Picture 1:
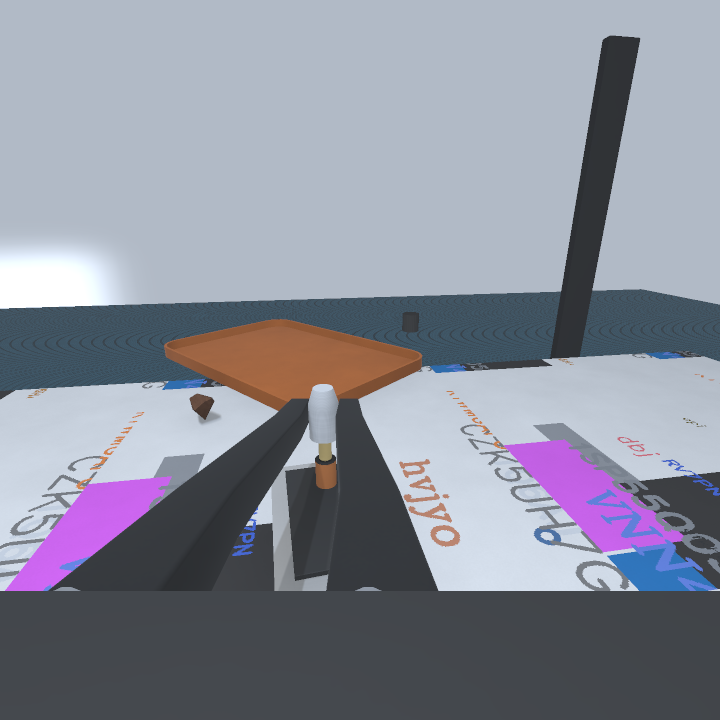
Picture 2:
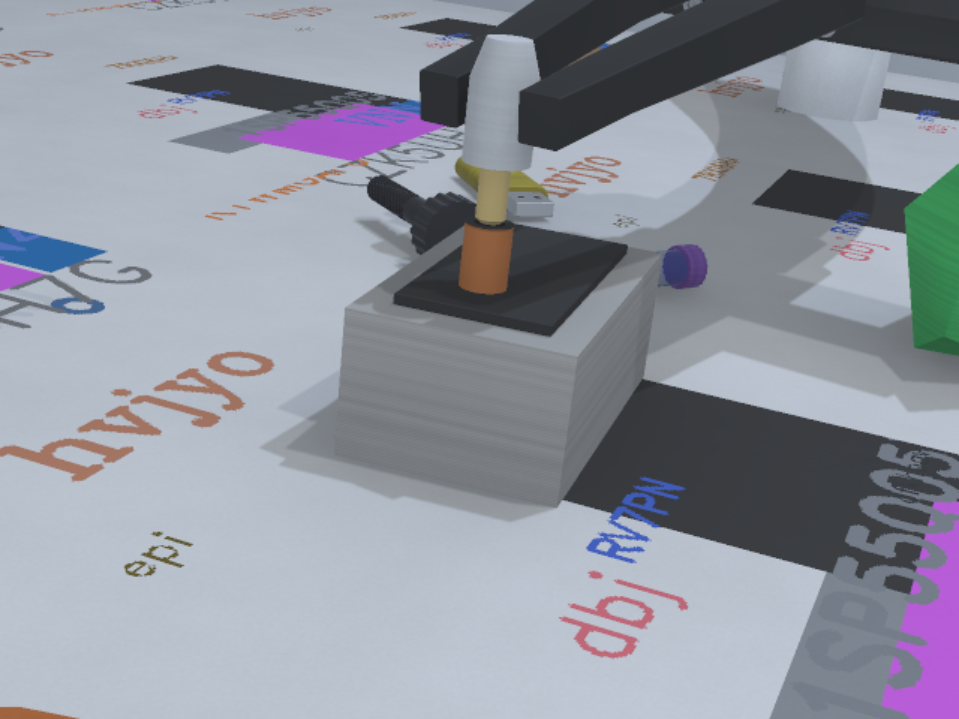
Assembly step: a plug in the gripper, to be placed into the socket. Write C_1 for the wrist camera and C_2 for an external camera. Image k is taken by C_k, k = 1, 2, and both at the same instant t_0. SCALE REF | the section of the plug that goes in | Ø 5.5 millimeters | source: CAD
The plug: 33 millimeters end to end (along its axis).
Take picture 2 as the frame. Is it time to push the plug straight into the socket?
Yes. It's lined up and straight, so guide it straight in.
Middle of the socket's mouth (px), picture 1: (325, 458)
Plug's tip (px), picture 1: (325, 458)
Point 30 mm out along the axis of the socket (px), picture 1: (323, 394)
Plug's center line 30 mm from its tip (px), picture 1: (323, 394)
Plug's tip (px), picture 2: (489, 222)
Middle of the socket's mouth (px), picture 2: (489, 222)
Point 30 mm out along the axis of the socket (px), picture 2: (508, 55)
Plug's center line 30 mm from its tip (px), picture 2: (508, 54)
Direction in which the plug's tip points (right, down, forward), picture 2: [-0.10, 0.93, 0.35]
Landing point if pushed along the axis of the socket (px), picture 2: (489, 222)
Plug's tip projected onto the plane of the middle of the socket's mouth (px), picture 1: (325, 459)
